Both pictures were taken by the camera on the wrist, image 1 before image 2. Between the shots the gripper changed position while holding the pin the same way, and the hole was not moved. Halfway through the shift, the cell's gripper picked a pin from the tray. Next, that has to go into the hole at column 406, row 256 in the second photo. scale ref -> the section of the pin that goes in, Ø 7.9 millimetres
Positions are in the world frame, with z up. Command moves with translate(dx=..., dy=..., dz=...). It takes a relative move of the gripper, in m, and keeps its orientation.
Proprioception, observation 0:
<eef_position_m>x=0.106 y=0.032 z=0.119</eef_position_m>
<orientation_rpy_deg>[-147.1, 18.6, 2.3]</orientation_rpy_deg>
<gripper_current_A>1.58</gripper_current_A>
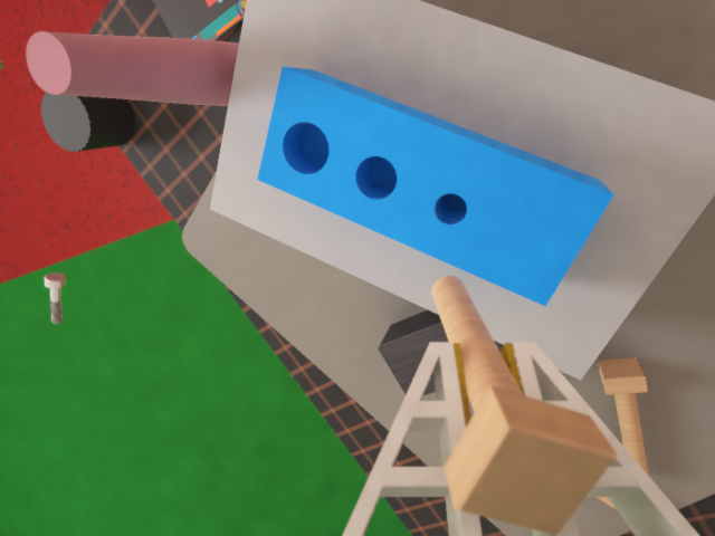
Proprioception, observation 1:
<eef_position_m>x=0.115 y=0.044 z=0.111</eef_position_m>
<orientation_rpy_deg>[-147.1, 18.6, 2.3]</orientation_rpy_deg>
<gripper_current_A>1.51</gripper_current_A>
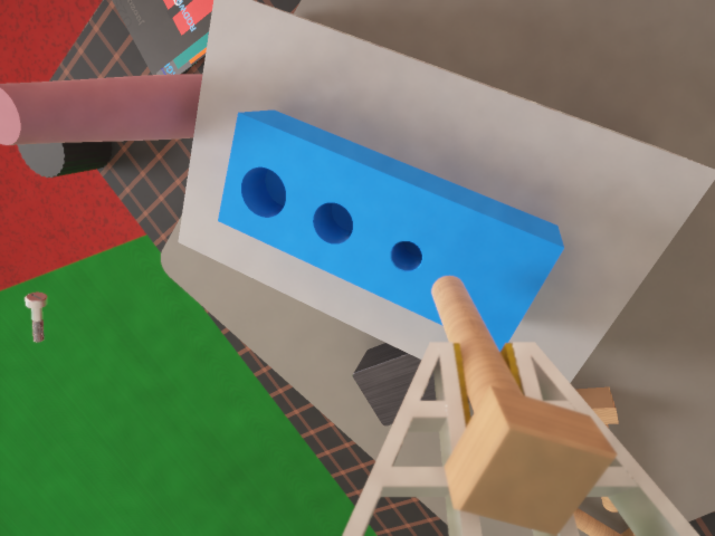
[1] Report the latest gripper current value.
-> 1.51 A
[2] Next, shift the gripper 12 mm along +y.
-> translate(dx=0.000, dy=0.012, dz=0.000)
